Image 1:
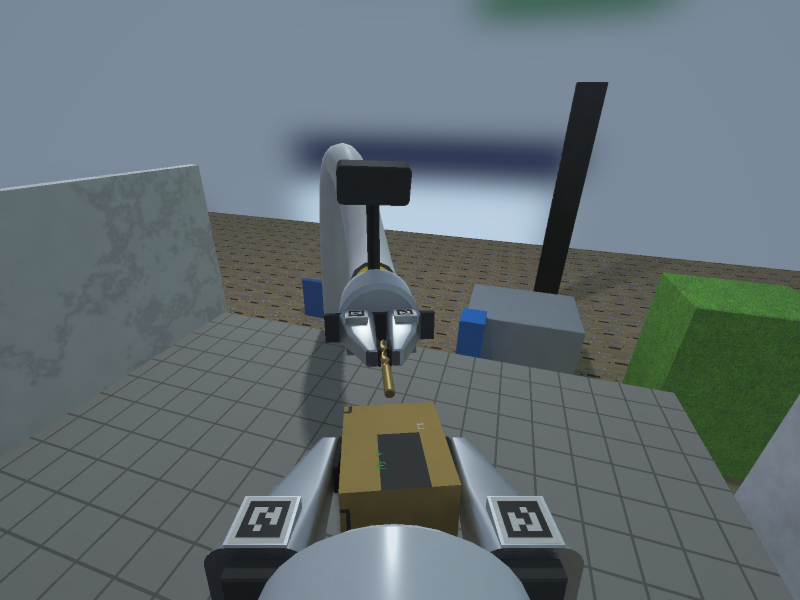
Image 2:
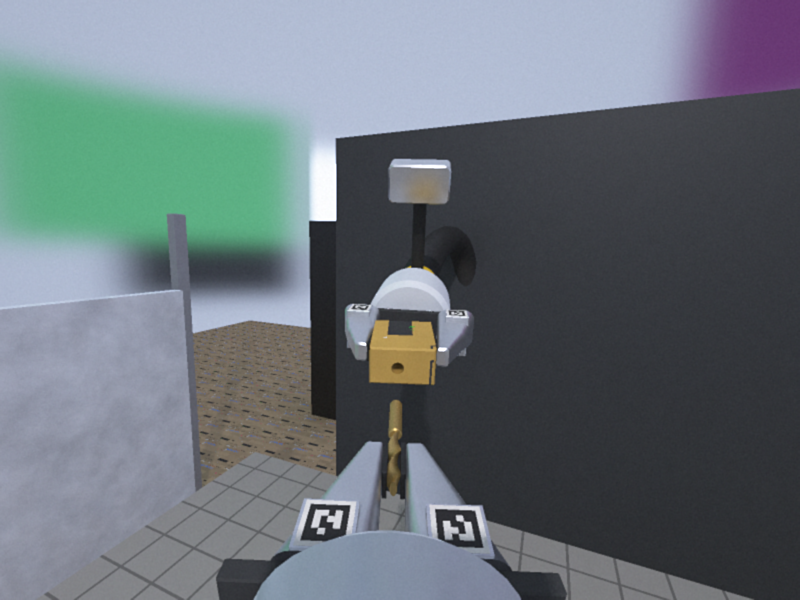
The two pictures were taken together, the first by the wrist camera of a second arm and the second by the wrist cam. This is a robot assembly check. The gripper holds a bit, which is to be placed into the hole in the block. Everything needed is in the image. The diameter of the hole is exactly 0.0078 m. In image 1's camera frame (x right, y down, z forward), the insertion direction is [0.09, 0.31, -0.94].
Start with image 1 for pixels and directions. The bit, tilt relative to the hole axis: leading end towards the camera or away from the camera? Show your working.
Leading end at (389, 394)
50 mm back along its center line: (384, 351)
If it were straight, that would be at (384, 354)
The difference has a component of 3.4 px towards the camera
At about 1.33 px/mm, that's 3.4 / 1.33 = 2.6 mm
Its rear end leans asin(2.6 / 50) = 3° that way, so its leading end points away from the camera
Answer: Away

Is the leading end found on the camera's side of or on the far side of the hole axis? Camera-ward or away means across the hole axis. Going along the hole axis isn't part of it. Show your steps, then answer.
Image 1: leading end at (389, 394), hole at (395, 426)
Image 2: leading end at (396, 404), hole at (397, 368)
Let g be the gap along the axis, d the offset away from image 1's camera, and s the offset to the right in image 1
s ≈ -0.2 mm
In image 1 it looks 17.5 mm out along the axis: 0.6 g - 0.8 d = 17.5
In image 2 it looks 18.8 mm out along the axis: 0.45 g + 0.89 d - 0.11 s = 18.8
Solving: g = 34.2 mm, d = 3.8 mm
Answer: Far side
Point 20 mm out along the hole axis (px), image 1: (391, 402)
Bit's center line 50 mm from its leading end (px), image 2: (394, 468)
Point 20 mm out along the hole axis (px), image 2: (397, 384)
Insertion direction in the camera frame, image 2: [0.02, -0.29, 0.96]
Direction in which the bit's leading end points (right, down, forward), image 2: [0.02, -0.24, 0.97]
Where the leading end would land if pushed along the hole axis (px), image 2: (397, 374)
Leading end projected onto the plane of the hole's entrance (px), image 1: (395, 434)
